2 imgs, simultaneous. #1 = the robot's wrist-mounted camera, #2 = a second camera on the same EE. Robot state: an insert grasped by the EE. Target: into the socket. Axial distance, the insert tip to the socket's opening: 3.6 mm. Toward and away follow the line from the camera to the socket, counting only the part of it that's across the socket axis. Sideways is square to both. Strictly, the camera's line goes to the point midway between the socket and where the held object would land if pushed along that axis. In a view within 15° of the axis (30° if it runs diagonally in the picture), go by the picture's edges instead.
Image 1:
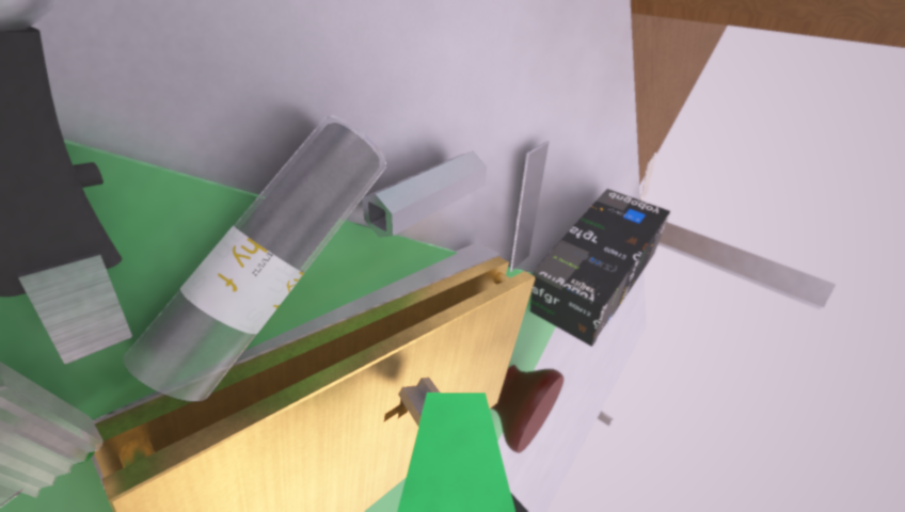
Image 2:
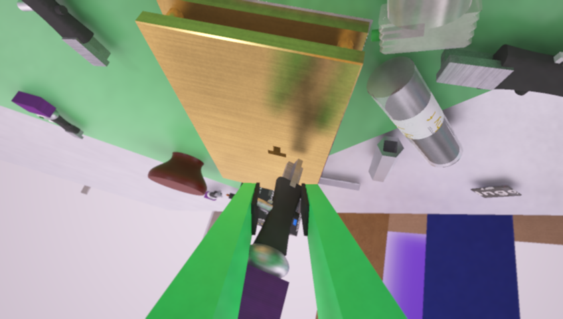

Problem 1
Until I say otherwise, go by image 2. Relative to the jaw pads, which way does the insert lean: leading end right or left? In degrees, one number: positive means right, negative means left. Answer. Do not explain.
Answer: +16
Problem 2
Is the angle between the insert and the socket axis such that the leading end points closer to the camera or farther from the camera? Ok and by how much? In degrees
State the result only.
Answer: farther, 11°
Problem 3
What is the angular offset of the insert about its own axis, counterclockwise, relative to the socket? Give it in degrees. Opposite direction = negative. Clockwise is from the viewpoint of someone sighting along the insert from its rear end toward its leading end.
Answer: -20
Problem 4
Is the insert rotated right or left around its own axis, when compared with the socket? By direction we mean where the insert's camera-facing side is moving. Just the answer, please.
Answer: right
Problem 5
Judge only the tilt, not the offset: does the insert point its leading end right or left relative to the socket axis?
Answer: right
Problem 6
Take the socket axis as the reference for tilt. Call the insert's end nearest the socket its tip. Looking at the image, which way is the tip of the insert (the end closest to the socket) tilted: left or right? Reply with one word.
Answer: right
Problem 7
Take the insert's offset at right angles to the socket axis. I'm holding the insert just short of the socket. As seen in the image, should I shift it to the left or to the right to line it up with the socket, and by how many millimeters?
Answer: To the left, 11.5 mm
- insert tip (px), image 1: [411, 389]
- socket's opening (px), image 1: [397, 409]
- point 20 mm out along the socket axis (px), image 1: [443, 457]
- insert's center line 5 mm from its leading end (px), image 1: [420, 402]
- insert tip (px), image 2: [297, 163]
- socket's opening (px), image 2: [276, 151]
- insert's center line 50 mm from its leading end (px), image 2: [264, 264]
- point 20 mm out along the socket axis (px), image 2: [265, 187]
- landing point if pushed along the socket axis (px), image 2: [298, 157]
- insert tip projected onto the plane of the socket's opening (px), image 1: [403, 381]
